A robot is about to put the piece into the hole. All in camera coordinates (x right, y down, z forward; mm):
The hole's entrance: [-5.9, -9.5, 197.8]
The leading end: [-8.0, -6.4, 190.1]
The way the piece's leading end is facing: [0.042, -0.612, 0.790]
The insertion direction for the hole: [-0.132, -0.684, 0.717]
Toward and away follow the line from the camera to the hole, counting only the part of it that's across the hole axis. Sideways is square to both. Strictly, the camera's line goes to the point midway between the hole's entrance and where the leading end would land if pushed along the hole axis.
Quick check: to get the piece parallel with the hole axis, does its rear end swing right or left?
Right

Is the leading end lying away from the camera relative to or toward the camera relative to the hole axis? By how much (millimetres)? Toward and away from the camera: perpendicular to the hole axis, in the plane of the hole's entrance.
Toward, 3.4 mm

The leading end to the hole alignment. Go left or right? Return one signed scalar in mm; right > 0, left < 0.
2.8

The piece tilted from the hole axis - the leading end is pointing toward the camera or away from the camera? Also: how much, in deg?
Away, 7 degrees
